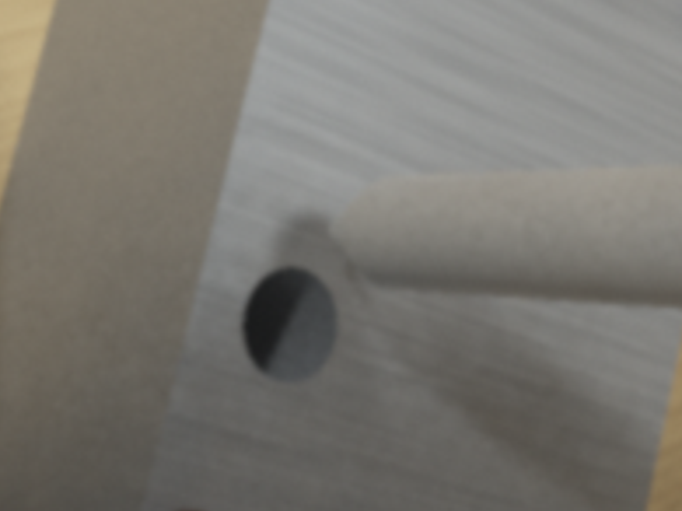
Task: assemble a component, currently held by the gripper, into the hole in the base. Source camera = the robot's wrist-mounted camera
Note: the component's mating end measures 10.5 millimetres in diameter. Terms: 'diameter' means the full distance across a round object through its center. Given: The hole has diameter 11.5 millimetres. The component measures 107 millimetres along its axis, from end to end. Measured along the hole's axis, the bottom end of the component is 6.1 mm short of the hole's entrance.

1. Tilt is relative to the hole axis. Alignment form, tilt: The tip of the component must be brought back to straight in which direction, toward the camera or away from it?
The tip must be brought back 4° toward the camera.
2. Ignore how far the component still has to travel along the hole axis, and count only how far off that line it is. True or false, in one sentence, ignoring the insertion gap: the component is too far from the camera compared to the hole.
True, it is too far from the camera.
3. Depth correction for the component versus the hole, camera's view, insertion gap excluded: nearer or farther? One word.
nearer
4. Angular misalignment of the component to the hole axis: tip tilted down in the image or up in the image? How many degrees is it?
1° up
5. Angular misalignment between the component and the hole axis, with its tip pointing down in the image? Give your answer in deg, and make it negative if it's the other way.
-1
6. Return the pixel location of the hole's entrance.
[290, 325]
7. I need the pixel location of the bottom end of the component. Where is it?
[340, 231]
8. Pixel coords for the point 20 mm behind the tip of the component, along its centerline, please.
[465, 233]
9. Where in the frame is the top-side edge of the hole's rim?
[291, 266]
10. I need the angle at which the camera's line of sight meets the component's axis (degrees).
32
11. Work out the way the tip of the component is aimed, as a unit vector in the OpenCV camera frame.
[-0.48, -0.02, 0.88]
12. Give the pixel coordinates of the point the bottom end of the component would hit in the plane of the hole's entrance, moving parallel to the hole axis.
[303, 232]
